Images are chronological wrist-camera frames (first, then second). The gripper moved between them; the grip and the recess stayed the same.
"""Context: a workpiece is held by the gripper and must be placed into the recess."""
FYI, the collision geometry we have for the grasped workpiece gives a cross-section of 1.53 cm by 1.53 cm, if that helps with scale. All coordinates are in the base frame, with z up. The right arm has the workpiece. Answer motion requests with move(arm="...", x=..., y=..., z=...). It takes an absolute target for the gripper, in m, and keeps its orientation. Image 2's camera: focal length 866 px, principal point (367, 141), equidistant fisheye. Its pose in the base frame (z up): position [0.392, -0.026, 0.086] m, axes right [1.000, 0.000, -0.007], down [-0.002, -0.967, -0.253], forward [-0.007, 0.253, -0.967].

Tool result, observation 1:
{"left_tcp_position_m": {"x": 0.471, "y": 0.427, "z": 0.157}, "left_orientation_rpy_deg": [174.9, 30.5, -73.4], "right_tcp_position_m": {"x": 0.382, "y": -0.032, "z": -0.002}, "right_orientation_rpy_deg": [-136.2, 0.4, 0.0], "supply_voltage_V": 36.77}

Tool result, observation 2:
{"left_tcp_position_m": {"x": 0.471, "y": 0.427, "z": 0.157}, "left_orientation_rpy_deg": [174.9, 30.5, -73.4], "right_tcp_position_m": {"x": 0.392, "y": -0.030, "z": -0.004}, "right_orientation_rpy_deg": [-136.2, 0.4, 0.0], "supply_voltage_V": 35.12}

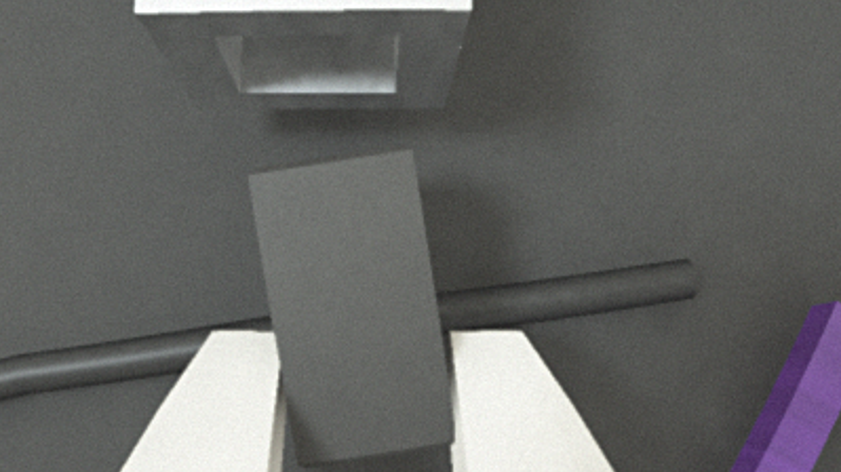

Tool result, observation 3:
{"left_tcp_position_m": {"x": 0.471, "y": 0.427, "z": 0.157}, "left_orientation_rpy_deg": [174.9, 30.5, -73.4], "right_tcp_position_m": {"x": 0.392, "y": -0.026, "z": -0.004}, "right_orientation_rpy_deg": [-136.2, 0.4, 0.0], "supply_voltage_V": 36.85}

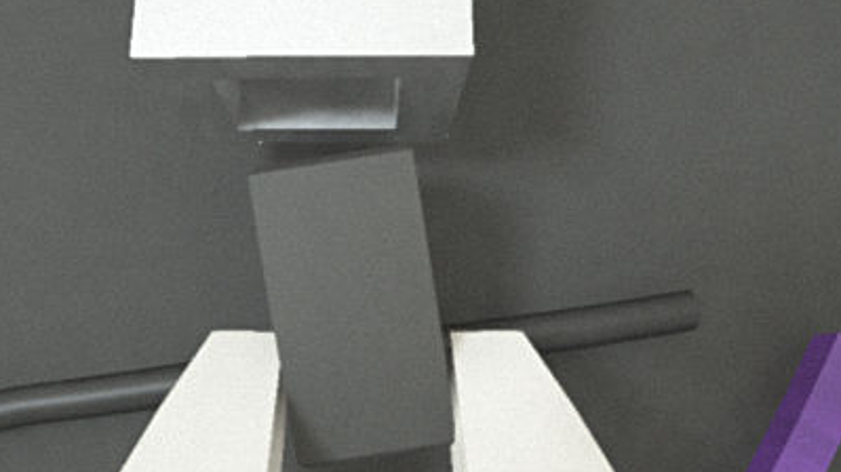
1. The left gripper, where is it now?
{"x": 0.471, "y": 0.427, "z": 0.157}
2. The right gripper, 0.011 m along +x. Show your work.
Now at {"x": 0.392, "y": -0.026, "z": -0.004}
Move by {"x": 0.011, "y": 0.000, "z": 0.000}
x: 0.392 + 0.011 = 0.403
y: -0.026 + 0.000 = -0.026
z: -0.004 + 0.000 = -0.004
=> move(arm="right", x=0.403, y=-0.026, z=-0.004)
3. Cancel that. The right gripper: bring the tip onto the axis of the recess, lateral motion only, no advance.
move(arm="right", x=0.390, y=-0.026, z=0.002)
